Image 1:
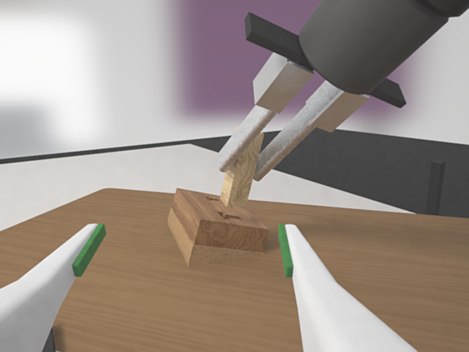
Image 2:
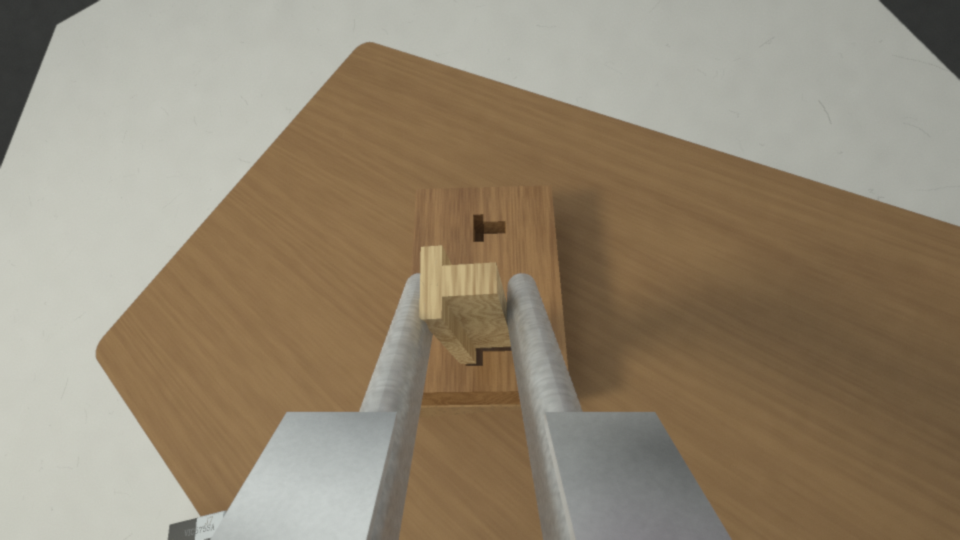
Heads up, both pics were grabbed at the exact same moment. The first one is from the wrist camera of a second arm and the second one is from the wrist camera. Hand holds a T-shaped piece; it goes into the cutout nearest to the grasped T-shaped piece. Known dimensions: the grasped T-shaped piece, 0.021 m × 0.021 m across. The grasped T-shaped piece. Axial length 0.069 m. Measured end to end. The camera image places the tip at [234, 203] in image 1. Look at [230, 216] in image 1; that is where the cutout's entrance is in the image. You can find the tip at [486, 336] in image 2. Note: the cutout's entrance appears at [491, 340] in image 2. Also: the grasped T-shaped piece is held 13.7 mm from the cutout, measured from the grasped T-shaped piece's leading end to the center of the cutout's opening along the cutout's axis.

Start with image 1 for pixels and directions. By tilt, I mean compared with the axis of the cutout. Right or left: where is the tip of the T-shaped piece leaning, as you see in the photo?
right
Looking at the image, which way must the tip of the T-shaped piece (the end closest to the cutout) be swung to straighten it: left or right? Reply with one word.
left
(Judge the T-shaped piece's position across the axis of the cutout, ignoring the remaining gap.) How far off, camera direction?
3.9 mm too close to the camera.
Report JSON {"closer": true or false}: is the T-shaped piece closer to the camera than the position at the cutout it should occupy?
{"closer": true}
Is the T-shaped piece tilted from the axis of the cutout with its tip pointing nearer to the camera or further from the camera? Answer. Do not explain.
further
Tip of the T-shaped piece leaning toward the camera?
No
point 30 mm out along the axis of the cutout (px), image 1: [239, 186]
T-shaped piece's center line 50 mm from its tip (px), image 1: [246, 151]
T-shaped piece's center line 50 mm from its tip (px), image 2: [468, 299]
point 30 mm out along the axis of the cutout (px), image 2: [491, 312]
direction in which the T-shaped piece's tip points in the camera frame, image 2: [0.14, 0.34, 0.93]
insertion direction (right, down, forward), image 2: [0.05, 0.46, 0.89]
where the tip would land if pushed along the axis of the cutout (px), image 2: [487, 347]
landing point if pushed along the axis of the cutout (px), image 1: [230, 217]
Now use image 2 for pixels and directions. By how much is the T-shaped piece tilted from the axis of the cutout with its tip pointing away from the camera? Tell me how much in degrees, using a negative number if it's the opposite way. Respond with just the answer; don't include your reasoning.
7.3
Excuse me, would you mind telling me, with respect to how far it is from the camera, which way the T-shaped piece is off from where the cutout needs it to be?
Too near the camera
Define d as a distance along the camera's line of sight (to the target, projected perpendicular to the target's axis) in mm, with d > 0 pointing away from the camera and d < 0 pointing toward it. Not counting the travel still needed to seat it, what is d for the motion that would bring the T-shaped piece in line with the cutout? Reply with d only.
3.3
